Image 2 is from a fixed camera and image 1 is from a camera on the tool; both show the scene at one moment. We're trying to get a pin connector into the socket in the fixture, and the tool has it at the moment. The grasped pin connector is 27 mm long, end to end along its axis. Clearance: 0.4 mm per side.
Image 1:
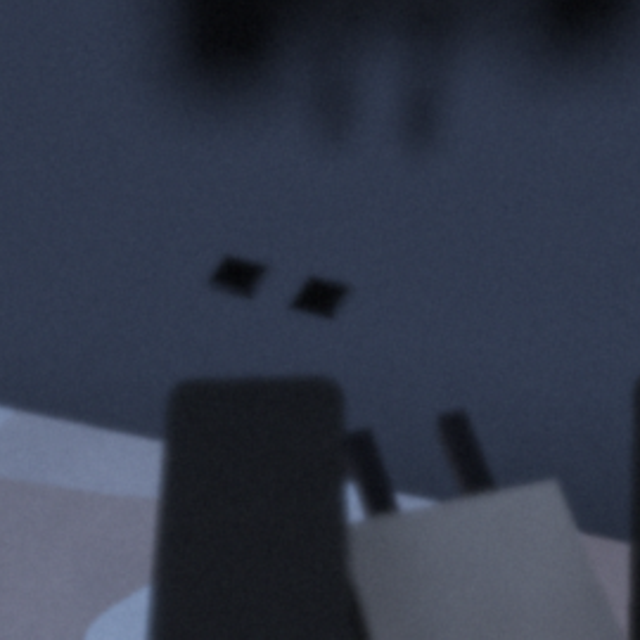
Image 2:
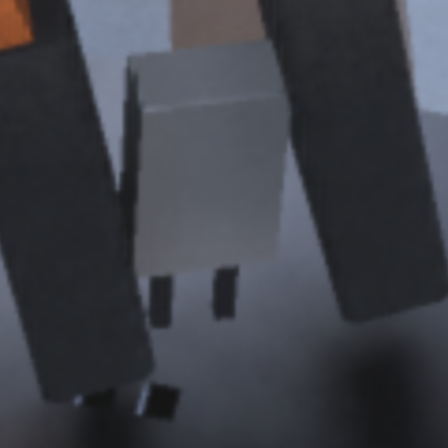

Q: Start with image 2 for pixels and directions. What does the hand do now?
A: Swing the pin connector's tail end 9.0 degrees left and 13.1 degrees closer to the camera, pivoting on its tip. Turn it 26.1 degrees clockwise, as seen from its tail end. Move the pin connector 5.9 mm left and 0.6 mm closer to the camera. Then push it straight in.
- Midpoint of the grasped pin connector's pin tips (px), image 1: (404, 432)
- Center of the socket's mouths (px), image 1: (281, 288)
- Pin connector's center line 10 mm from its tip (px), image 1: (455, 568)
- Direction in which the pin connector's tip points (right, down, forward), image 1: [-0.25, -0.45, 0.86]
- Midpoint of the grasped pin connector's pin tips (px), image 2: (191, 316)
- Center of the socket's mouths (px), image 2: (128, 396)
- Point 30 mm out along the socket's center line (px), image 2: (93, 211)
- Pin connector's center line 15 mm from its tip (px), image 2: (201, 182)
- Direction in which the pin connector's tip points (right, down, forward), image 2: [-0.12, 0.78, 0.62]
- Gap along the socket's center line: 10.1 mm
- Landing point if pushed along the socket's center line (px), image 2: (200, 375)
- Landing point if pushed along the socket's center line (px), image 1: (388, 277)

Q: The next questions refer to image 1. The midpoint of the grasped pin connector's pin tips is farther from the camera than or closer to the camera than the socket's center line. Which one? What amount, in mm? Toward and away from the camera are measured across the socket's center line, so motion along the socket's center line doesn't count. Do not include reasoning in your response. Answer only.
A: 0.0 mm

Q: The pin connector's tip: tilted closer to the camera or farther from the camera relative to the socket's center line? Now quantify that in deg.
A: 12.2 degrees farther

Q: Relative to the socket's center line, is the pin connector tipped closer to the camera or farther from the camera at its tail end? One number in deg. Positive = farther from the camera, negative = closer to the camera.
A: -12.2
